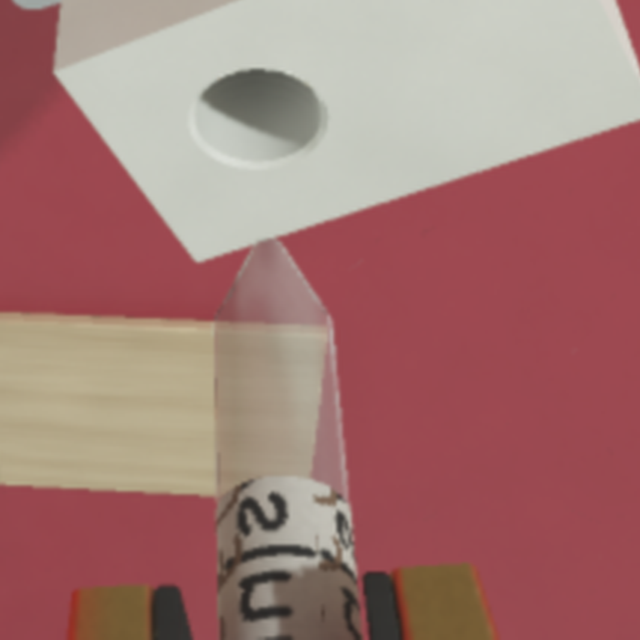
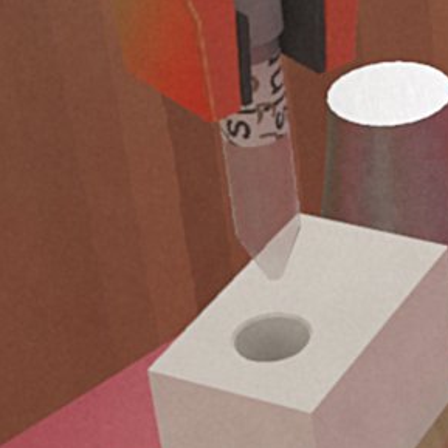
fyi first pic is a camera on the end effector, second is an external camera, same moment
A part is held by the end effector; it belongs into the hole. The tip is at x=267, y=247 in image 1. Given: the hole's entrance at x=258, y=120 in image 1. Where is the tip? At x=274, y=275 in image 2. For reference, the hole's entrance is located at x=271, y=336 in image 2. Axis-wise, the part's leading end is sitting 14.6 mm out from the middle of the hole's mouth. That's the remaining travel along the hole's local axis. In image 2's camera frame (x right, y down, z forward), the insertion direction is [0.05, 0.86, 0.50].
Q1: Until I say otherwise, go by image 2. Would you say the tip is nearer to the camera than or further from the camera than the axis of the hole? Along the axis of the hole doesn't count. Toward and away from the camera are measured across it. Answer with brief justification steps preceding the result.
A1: Image 2: tip at x=274, y=275, hole at x=271, y=336
Image 1: tip at x=267, y=247, hole at x=258, y=120
Let g be the gap along the axis, d the offset away from image 2's camera, and s the offset to the right in image 2
s ≈ 1.9 mm
In image 2 it looks 10.2 mm out along the axis: 0.81 g + 0.59 d = 10.2
In image 1 it looks 12.4 mm out along the axis: 0.69 g - 0.62 d + 0.38 s = 12.4
Solving: g = 14.5 mm, d = -2.7 mm
Answer: Nearer
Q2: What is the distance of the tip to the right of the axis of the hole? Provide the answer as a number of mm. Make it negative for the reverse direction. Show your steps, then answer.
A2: Tip at x=274, y=275, hole at x=271, y=336
Gap along the axis ≈ 14.6 mm
Pushed straight in, it lands at x=284, y=344
Its miss has a component of 11.2 px to the right
Scale that way ≈ 5.77 px/mm
Offset = 11.2 / 5.77 = 1.9 mm
Answer: 1.9
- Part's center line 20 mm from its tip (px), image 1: x=277, y=419
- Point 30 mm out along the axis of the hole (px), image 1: x=270, y=353
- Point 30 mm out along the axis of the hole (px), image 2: x=251, y=193
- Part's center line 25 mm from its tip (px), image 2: x=258, y=151
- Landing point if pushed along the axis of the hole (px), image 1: x=262, y=142
